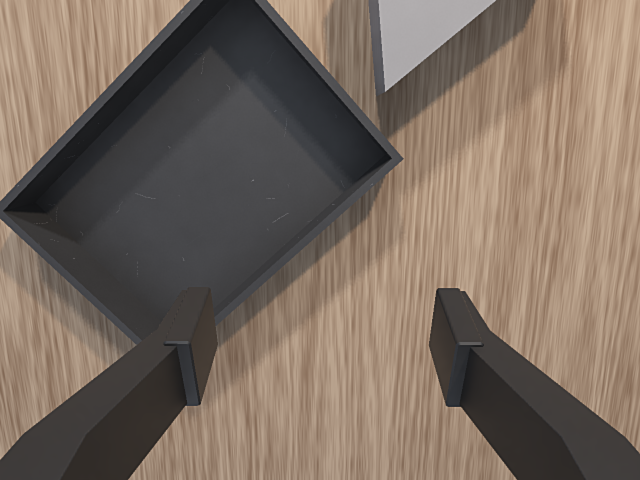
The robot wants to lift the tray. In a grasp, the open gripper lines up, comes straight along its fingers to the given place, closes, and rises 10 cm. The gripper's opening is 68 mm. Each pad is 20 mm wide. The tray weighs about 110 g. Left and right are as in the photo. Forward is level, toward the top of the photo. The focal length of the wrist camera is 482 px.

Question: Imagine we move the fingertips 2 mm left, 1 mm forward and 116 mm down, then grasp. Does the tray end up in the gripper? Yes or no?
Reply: Yes

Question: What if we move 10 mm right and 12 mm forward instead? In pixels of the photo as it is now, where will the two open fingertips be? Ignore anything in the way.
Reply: [246, 281] and [467, 282]

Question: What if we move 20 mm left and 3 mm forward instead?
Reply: [151, 307] and [369, 307]

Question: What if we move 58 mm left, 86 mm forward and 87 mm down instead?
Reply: [117, 62] and [269, 62]

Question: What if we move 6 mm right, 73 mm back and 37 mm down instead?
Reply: [256, 444] and [417, 445]

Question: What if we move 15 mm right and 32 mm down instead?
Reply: [273, 284] and [453, 285]

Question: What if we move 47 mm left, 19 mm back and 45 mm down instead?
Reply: [127, 316] and [292, 317]

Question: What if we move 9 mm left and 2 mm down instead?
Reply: [189, 314] and [403, 315]

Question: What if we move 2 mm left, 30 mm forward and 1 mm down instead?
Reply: [204, 220] and [430, 221]
